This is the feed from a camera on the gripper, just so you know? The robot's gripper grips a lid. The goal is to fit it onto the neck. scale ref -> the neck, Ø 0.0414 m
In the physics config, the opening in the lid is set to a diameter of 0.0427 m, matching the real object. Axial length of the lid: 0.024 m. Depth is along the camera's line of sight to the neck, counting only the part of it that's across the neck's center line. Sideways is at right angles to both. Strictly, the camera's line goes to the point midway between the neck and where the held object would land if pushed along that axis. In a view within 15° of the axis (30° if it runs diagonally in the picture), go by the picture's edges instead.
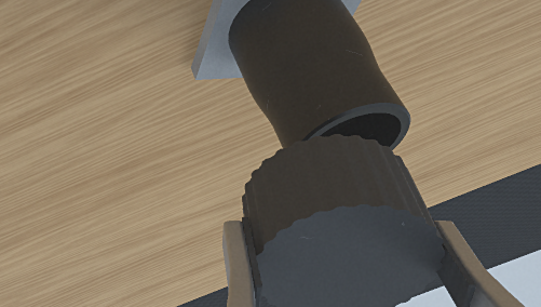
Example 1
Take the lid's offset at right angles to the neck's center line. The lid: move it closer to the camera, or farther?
Farther
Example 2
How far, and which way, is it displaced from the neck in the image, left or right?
14.4 mm left
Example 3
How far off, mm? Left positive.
14.4 mm
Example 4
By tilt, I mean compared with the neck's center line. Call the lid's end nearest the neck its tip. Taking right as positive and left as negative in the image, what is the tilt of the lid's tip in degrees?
6°
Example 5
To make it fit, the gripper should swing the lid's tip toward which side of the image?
Left
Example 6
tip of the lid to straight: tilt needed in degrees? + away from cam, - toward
-18°
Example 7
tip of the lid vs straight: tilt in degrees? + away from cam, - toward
+18°
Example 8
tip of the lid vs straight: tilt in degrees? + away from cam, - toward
+18°
